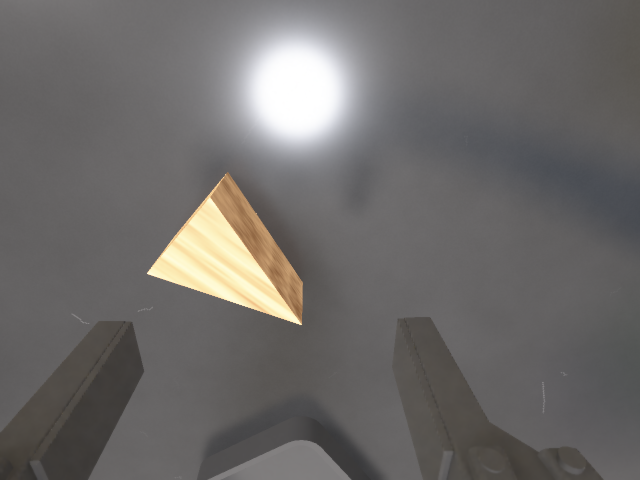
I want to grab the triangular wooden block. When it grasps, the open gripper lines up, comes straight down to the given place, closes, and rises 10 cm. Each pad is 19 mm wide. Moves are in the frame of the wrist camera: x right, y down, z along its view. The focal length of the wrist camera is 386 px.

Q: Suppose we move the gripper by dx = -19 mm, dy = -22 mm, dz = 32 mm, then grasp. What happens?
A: It's held firmly, and lifts cleanly.

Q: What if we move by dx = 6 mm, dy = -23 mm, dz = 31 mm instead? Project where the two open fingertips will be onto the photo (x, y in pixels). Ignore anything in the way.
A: (193, 265) and (395, 264)

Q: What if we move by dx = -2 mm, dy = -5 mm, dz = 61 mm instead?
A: (197, 298) and (365, 297)

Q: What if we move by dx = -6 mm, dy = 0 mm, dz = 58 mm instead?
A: (186, 311) and (358, 309)

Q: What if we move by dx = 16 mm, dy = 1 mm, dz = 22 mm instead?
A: (212, 333) and (427, 330)

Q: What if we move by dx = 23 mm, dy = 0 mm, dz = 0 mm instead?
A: (214, 346) and (467, 343)
